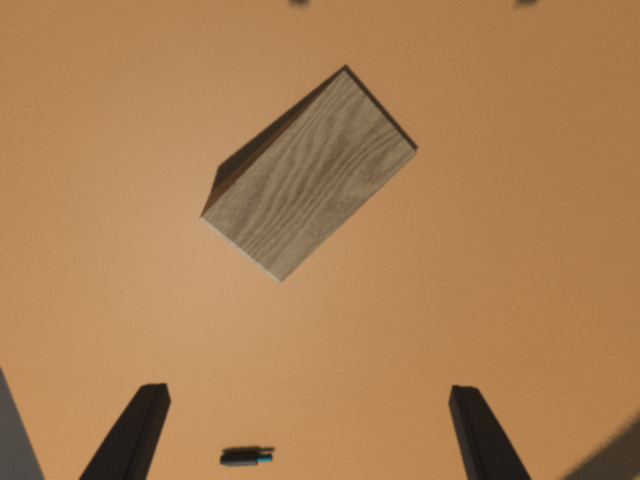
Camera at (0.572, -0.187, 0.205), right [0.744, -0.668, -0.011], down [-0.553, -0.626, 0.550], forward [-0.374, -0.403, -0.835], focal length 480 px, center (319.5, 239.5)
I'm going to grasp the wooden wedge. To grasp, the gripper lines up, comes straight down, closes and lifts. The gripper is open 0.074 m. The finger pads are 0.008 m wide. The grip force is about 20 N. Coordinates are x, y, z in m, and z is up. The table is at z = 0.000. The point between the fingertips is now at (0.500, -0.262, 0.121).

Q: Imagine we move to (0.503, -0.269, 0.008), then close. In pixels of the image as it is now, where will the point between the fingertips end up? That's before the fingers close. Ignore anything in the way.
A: (331, 198)

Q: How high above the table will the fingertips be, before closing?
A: 0.008 m

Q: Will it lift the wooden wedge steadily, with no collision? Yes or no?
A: No

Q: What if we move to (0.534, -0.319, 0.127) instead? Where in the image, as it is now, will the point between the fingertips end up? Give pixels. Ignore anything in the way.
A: (539, 457)

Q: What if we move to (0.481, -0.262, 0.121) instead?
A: (259, 421)

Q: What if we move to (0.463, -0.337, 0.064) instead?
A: (365, 407)

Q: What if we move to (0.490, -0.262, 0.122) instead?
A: (282, 410)

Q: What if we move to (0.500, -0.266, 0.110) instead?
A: (320, 367)

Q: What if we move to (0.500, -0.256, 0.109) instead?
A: (297, 347)

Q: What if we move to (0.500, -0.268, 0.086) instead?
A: (324, 315)

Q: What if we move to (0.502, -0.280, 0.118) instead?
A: (358, 411)
